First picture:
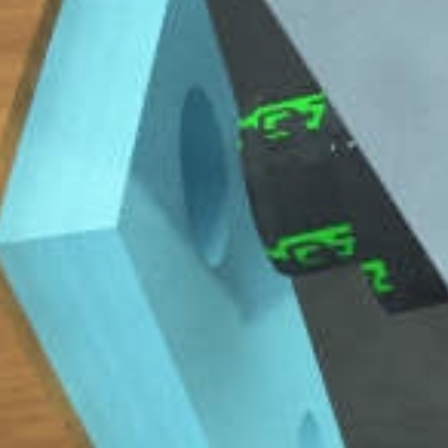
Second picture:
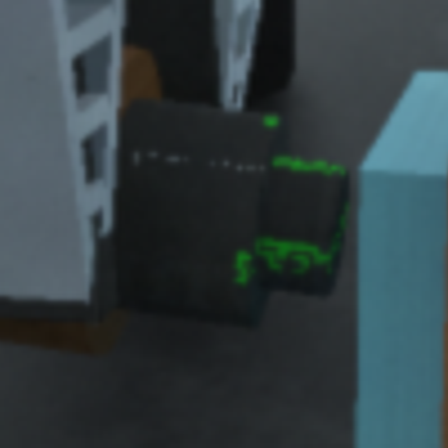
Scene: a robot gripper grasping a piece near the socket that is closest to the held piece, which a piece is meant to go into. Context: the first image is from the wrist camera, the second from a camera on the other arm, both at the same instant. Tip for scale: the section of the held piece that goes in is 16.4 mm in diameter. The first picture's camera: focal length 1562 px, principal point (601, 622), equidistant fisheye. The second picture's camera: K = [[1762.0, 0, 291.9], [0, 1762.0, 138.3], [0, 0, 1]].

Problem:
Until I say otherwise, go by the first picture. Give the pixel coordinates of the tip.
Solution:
(266, 189)
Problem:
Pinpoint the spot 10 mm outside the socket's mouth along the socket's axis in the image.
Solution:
(313, 161)
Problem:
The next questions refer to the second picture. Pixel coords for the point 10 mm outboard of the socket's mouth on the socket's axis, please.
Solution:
(302, 247)
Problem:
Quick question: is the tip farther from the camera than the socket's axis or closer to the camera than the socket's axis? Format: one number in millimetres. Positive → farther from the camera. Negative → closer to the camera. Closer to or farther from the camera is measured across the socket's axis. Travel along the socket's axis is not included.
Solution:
3
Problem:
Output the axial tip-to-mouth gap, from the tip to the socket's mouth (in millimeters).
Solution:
6
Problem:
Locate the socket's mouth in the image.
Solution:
(383, 254)
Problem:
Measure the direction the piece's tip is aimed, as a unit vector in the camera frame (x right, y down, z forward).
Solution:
[0.98, 0.13, -0.12]
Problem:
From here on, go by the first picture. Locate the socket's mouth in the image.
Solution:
(205, 175)
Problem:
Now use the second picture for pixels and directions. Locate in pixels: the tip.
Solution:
(339, 232)
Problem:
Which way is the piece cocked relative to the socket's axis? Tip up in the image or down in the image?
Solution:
Down
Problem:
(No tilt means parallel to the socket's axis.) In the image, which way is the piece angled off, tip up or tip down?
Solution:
Tip down
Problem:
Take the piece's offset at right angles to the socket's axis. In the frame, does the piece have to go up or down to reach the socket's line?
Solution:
It has to go down in the frame.
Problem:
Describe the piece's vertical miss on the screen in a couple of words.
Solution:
Too far up
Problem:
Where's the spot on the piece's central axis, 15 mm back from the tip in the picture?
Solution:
(220, 215)
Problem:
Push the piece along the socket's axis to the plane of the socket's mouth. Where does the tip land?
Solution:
(389, 236)
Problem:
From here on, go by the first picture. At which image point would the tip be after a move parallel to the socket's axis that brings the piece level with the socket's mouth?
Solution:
(198, 197)
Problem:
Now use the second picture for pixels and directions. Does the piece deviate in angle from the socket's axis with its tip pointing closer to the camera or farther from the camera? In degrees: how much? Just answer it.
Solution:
5.6 degrees farther
